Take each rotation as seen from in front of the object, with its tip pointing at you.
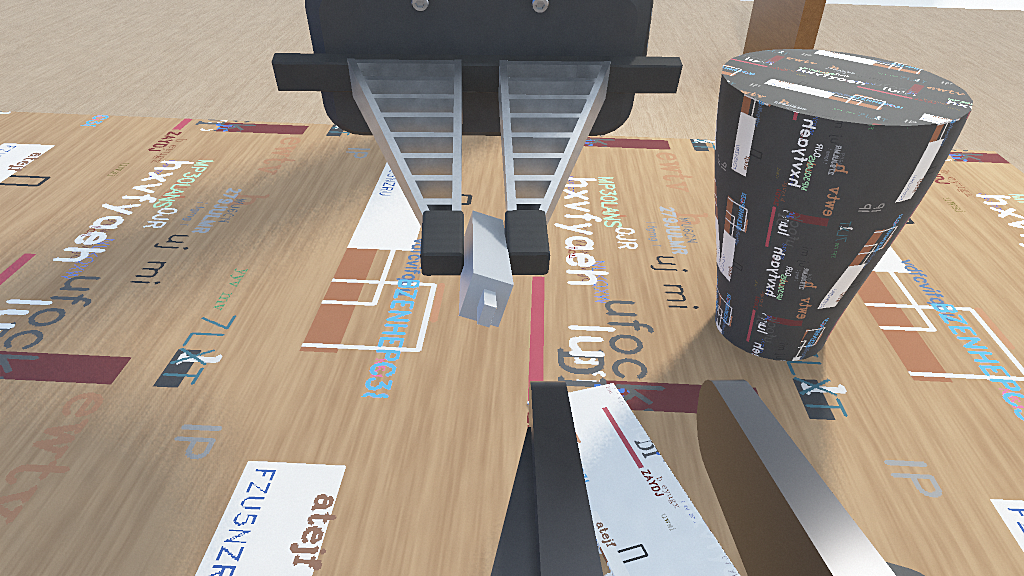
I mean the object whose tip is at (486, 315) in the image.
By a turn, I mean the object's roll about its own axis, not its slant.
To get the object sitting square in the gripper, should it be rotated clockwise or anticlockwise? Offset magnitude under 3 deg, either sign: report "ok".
anticlockwise

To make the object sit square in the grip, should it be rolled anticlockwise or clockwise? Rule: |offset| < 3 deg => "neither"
anticlockwise

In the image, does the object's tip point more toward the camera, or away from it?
toward
